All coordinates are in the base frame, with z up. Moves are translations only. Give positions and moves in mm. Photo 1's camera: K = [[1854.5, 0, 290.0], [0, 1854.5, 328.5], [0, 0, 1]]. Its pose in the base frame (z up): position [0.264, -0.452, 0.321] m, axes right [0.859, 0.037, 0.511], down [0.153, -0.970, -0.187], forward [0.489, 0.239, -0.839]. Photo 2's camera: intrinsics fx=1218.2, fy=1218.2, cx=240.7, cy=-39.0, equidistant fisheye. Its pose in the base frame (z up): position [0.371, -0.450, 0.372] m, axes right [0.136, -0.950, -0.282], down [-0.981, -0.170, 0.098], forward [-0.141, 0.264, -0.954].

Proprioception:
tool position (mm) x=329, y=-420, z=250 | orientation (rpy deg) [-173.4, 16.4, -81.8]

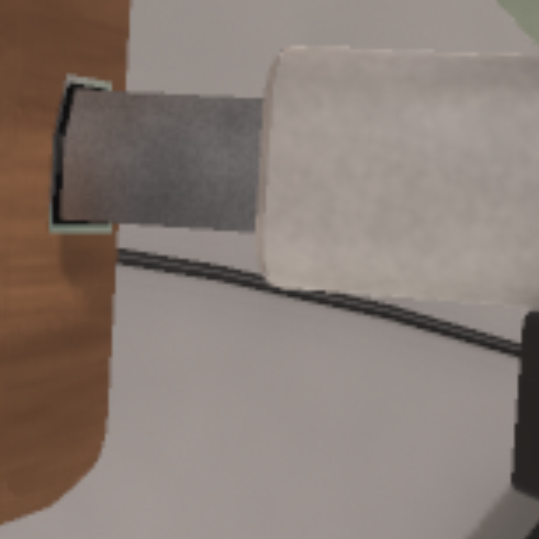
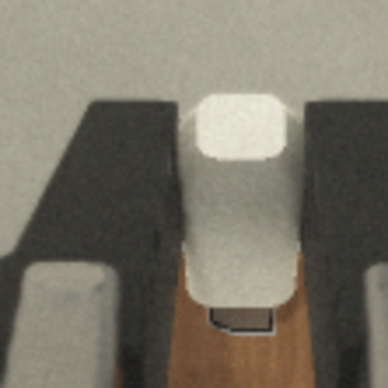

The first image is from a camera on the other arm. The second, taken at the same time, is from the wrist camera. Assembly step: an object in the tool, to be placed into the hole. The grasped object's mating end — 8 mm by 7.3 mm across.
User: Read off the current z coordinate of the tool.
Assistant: 250 mm

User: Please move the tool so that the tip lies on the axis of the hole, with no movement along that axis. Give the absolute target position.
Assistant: x=329, y=-420, z=250
